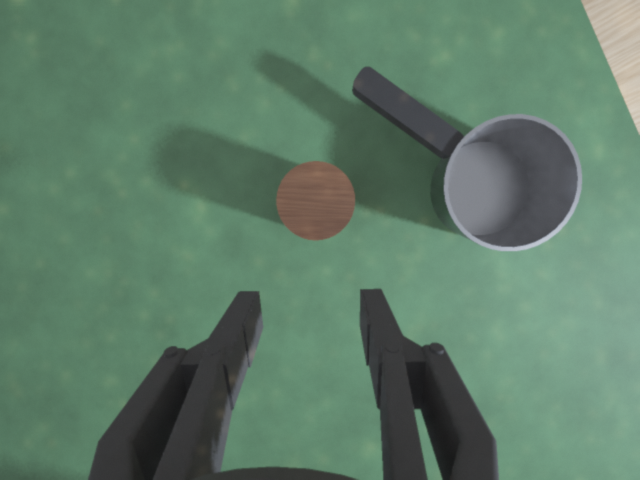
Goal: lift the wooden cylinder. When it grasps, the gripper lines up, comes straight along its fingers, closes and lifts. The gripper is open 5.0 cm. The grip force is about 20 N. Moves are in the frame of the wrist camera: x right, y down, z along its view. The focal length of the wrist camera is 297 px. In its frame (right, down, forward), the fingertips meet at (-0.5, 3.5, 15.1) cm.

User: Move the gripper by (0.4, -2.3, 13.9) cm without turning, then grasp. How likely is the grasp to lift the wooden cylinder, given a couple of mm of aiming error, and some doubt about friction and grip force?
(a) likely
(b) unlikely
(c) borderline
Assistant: b
